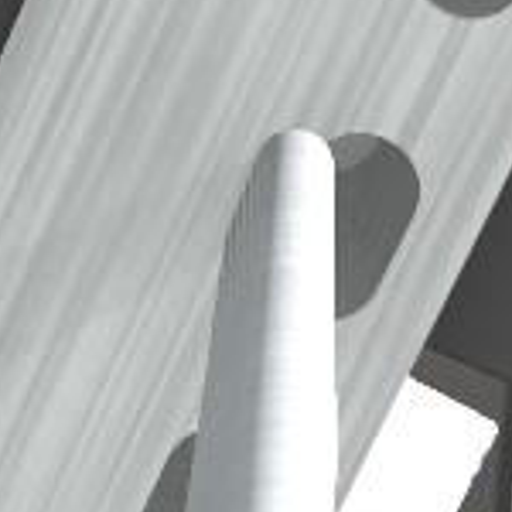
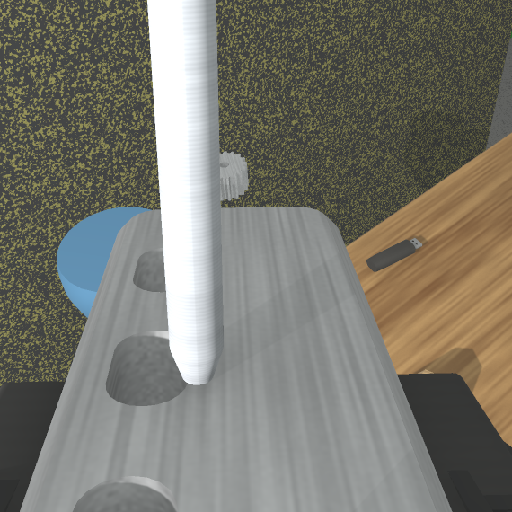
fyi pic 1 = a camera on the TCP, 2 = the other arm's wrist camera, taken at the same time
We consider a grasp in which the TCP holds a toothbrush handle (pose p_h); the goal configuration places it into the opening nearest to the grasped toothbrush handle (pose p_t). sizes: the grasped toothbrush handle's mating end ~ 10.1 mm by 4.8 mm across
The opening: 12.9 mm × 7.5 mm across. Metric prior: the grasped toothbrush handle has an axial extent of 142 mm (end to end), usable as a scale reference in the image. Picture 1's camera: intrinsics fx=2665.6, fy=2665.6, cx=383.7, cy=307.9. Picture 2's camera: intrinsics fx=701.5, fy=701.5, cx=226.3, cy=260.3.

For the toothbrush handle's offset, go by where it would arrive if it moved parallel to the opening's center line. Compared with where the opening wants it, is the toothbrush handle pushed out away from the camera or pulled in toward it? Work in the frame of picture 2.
Pulled in
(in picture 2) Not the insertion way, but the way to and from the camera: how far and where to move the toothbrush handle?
1.0 mm farther from the camera
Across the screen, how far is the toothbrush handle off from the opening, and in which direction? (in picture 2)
4.5 mm to the right
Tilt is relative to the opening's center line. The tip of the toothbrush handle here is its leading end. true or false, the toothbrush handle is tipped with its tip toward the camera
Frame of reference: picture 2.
false
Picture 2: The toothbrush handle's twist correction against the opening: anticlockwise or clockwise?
The twist correction is clockwise.
